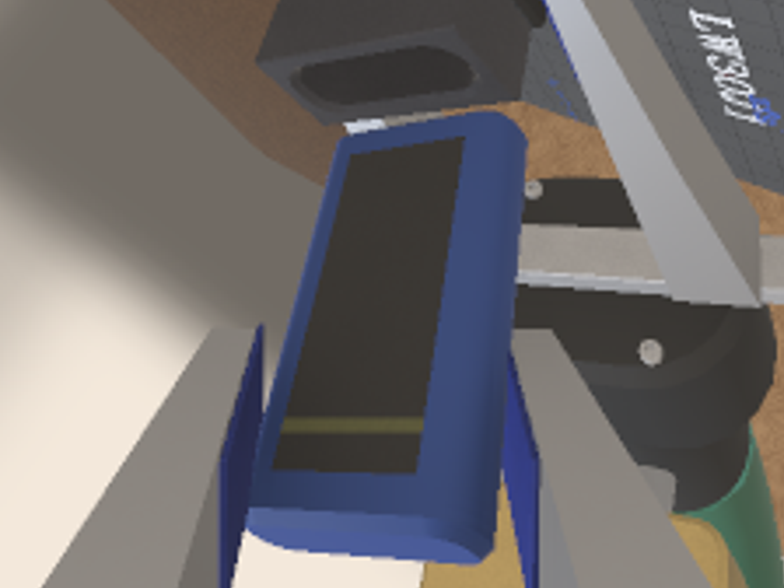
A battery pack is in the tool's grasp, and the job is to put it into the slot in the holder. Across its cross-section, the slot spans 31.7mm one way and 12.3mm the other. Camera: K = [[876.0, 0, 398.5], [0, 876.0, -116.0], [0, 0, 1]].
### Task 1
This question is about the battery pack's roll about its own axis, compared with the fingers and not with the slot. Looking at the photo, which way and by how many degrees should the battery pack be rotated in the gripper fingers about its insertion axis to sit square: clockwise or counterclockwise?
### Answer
clockwise, 31°

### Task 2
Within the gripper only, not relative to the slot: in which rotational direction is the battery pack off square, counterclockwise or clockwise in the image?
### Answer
Counterclockwise

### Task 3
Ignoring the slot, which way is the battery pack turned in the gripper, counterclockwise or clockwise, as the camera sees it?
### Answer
It's turned counterclockwise in the gripper.

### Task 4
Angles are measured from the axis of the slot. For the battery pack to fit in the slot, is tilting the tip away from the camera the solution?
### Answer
No

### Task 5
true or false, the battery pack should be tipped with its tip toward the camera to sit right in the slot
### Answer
true

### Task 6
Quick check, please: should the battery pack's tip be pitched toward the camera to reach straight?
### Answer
Yes

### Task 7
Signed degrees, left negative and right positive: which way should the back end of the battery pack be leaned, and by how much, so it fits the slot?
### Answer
-2°

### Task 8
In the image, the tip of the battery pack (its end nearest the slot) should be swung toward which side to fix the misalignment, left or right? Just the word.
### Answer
right

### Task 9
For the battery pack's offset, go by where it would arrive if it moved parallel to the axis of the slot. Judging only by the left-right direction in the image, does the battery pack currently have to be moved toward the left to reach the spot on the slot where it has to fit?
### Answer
Yes
